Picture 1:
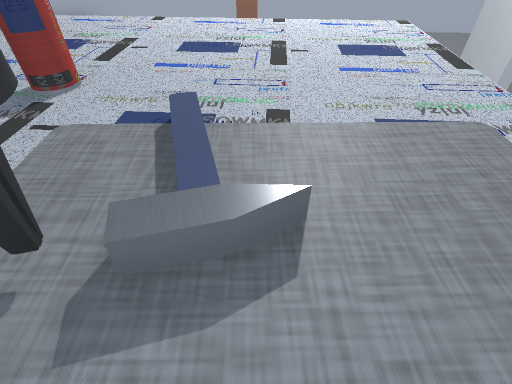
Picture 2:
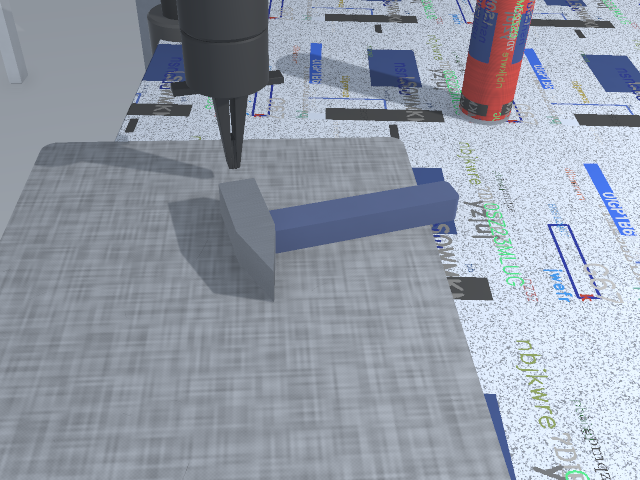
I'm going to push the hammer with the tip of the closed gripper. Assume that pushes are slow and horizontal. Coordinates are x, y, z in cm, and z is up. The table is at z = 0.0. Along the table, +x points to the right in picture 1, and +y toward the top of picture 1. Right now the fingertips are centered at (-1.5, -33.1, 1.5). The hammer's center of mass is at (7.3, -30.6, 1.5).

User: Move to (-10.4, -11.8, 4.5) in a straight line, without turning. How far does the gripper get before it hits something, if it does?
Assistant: About 21.5 cm
